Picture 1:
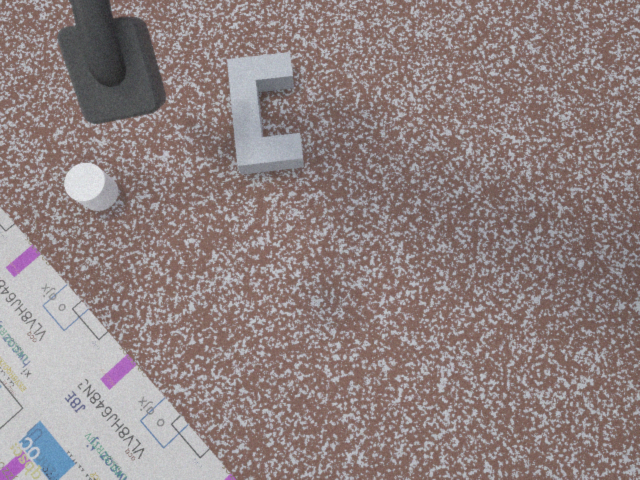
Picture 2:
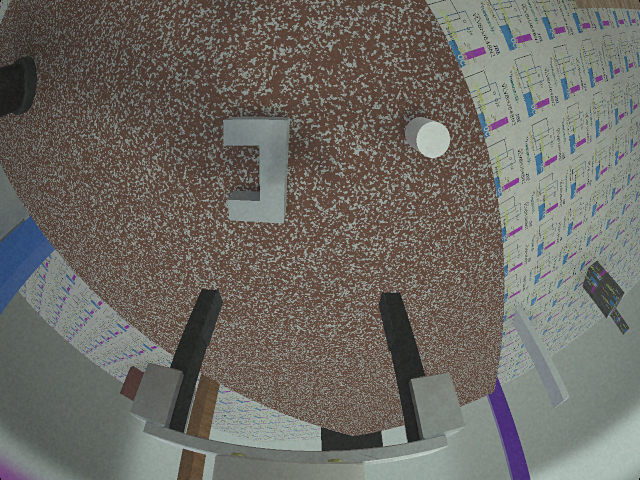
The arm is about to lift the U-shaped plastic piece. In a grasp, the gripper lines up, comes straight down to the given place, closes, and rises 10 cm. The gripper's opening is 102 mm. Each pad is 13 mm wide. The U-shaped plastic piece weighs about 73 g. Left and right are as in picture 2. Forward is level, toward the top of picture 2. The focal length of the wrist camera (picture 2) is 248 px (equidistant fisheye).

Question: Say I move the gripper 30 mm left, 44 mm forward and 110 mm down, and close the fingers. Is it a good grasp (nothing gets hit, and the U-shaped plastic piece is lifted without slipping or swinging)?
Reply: Yes.

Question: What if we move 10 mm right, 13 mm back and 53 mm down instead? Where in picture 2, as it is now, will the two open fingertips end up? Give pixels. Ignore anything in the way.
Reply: [254, 260] and [377, 261]

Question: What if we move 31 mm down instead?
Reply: [232, 264] and [372, 266]

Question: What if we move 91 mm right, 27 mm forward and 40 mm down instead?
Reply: [359, 226] and [481, 229]

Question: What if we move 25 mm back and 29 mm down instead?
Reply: [239, 290] and [368, 292]

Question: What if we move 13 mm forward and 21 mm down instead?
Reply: [224, 259] and [377, 261]

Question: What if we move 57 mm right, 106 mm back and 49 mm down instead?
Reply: [313, 331] and [405, 327]

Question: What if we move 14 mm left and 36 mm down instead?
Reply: [218, 260] and [352, 262]

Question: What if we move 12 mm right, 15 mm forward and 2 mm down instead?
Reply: [233, 276] and [402, 278]
